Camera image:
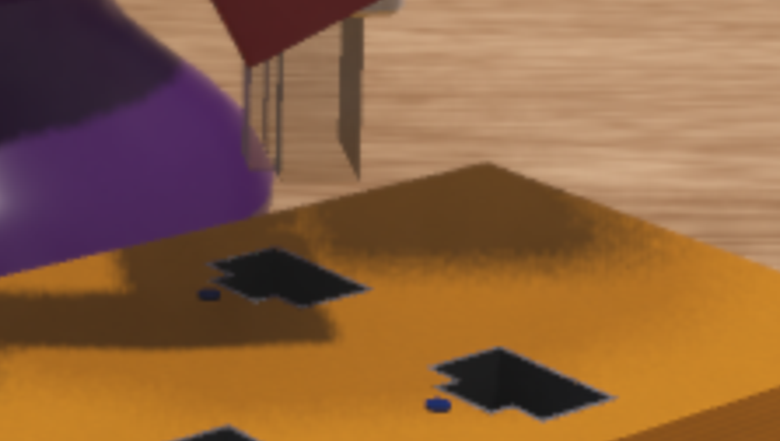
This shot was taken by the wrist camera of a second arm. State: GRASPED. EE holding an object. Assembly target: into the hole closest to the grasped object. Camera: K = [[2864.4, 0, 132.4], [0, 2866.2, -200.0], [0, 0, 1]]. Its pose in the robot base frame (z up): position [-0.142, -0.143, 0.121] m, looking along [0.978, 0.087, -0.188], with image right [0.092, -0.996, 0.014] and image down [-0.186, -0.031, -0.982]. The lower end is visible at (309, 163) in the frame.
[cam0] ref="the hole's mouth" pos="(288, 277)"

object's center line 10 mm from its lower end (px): (312, 48)
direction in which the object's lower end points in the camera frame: [-0.01, 0.98, 0.19]
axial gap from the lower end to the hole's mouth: 10.4 mm
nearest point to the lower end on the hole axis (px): (291, 160)
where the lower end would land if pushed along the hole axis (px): (306, 280)
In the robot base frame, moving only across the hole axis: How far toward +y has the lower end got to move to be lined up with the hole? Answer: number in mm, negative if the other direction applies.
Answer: 1.6
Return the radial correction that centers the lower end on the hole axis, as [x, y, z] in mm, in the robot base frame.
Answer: [0.6, 1.6, 0.0]
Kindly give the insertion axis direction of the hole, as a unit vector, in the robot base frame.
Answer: [0.00, 0.00, -1.00]
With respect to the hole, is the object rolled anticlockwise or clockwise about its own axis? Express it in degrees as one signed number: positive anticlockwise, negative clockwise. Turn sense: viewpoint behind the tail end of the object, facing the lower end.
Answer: -32
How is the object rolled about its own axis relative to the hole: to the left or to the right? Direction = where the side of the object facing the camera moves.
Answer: left
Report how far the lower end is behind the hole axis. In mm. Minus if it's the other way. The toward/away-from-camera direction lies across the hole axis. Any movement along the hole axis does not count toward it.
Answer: -0.6
